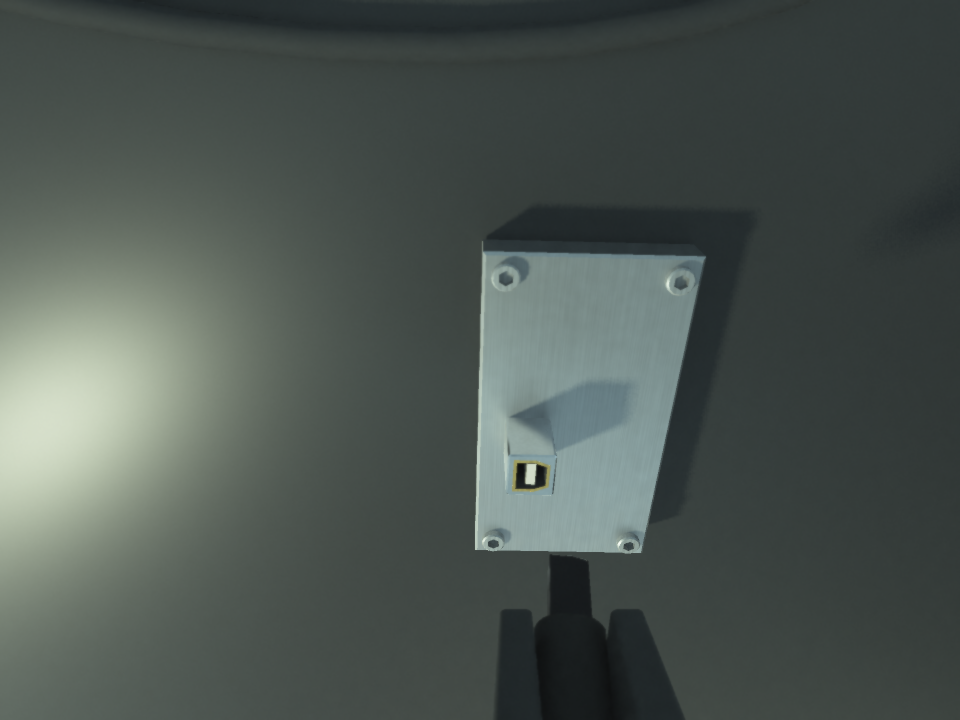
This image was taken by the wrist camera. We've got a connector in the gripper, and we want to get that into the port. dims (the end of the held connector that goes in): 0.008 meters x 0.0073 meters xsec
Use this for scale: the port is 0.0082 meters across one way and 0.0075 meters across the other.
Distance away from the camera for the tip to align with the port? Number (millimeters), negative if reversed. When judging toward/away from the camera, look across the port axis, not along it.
5.7

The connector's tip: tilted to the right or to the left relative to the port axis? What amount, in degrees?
Right, 6°

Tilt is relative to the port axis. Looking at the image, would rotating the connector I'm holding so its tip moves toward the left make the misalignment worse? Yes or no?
No

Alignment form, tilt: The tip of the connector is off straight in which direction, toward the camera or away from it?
The tip is off straight by 9° toward the camera.

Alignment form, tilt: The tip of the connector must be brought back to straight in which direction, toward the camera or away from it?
The tip must be brought back 9° away from the camera.

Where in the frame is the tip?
(567, 566)

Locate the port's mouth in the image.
(531, 476)

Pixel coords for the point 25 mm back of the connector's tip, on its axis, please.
(572, 710)

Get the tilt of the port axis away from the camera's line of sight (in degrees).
40°

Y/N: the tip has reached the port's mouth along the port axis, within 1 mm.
No

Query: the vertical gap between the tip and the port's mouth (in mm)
34.2 mm

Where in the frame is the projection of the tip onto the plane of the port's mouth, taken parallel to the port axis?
(548, 455)

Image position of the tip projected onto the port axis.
(544, 590)
